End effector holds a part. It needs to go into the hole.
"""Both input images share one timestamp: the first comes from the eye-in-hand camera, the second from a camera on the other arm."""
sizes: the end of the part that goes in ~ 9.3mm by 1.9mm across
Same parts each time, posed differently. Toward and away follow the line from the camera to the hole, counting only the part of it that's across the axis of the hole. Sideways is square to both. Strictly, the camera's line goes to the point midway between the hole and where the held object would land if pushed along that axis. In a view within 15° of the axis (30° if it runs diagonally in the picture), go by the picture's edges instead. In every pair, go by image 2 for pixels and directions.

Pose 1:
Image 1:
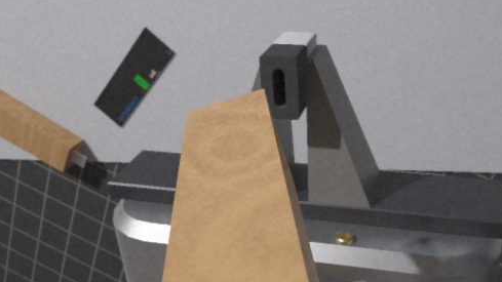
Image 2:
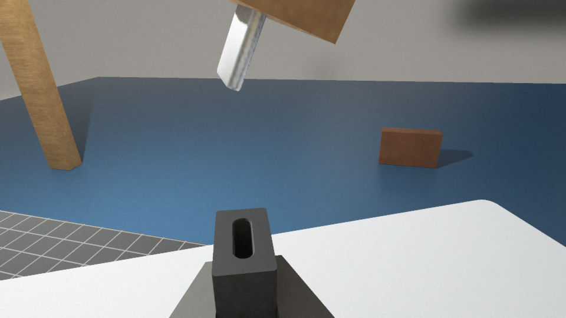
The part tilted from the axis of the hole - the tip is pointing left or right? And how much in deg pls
22° left
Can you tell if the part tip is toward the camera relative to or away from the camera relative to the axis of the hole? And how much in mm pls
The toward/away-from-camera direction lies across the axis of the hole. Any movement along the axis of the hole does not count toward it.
1.5 mm away
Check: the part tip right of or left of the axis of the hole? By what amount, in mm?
0.9 mm left

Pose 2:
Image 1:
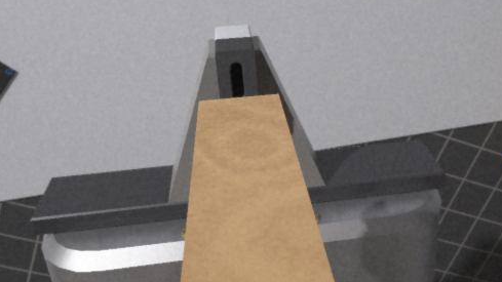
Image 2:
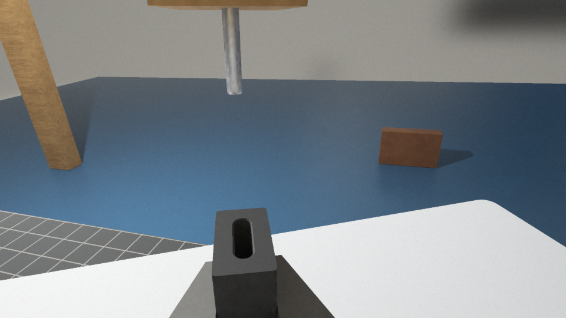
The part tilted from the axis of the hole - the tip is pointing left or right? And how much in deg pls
0°
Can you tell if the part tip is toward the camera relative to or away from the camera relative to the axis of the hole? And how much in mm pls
0.0 mm
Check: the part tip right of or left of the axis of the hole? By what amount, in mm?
0.0 mm

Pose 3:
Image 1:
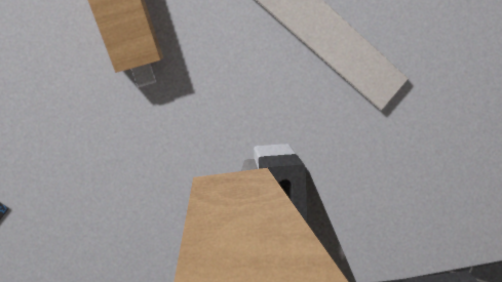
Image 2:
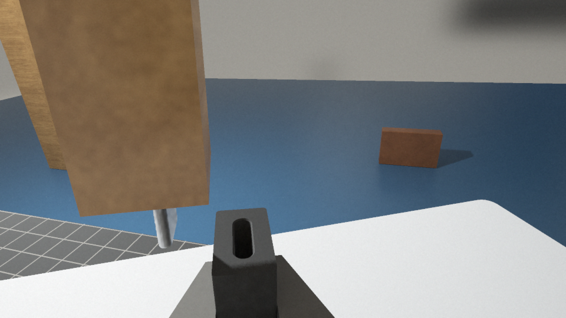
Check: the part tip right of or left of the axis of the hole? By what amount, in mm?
11.9 mm left

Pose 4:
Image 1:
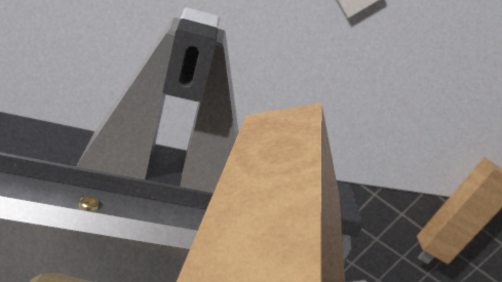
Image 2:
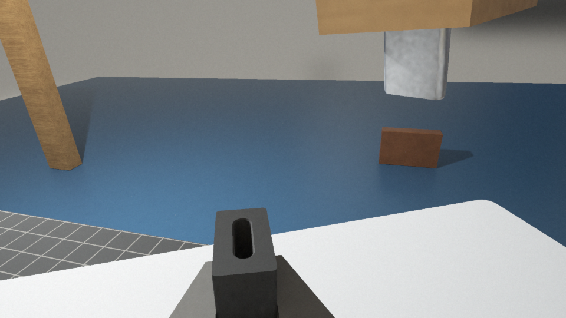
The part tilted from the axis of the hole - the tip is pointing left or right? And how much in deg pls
9° right
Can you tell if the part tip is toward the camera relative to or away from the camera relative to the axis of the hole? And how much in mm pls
5.8 mm away
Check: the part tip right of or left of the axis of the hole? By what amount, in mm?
24.9 mm right

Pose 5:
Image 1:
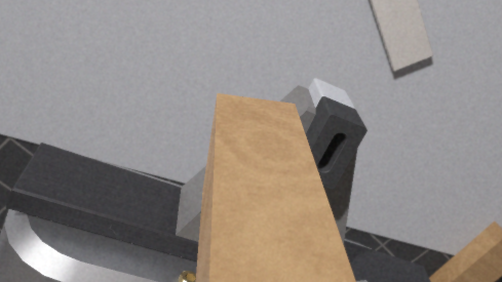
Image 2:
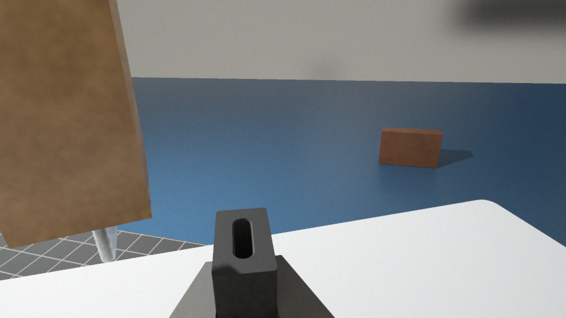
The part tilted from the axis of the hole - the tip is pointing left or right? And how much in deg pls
1° right
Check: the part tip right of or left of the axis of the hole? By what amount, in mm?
20.7 mm left
